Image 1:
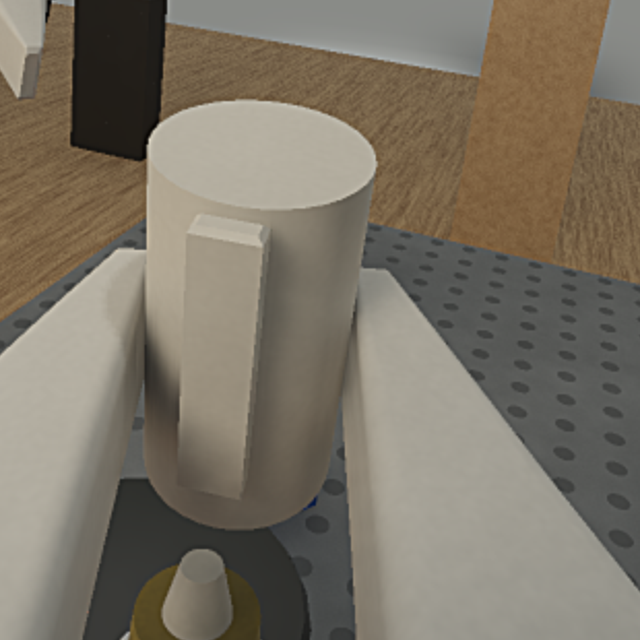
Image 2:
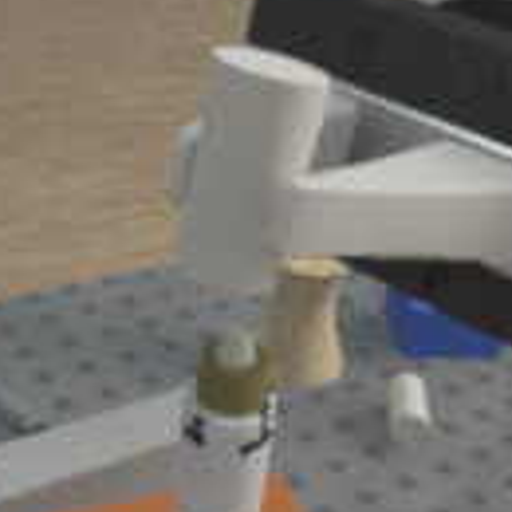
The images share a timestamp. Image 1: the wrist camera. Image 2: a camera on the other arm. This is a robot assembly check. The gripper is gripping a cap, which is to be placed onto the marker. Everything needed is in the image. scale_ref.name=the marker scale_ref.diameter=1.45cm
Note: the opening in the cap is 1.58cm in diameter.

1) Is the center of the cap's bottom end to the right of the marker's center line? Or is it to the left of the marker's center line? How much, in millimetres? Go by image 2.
left, 3.6 mm
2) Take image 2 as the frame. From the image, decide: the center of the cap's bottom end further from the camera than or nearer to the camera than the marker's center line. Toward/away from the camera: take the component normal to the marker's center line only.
nearer
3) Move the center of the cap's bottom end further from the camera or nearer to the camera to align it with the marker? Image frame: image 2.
further
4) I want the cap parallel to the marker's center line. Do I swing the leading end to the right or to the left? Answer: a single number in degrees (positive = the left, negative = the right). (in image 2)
-6.3
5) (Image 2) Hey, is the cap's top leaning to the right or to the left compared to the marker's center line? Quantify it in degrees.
right, 6.3 deg
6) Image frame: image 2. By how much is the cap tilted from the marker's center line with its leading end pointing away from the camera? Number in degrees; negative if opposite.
-7.0
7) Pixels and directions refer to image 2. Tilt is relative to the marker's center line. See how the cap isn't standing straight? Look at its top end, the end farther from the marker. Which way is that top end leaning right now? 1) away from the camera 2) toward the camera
1
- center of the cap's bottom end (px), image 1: (237,451)
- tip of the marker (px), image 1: (202,565)
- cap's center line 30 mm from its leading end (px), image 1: (259,193)
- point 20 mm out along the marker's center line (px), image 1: (218,396)
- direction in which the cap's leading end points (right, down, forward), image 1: [-0.09, 0.88, 0.46]
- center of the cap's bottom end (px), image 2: (225,272)
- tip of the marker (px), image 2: (238,329)
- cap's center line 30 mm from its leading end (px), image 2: (265,94)
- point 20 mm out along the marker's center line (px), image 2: (251,229)
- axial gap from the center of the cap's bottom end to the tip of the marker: 11.8 mm
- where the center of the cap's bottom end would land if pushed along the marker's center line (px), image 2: (219,329)
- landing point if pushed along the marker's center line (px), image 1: (227,545)
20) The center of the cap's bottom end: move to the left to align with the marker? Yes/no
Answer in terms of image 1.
yes
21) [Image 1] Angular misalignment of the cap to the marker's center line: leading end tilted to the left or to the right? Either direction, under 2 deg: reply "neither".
neither
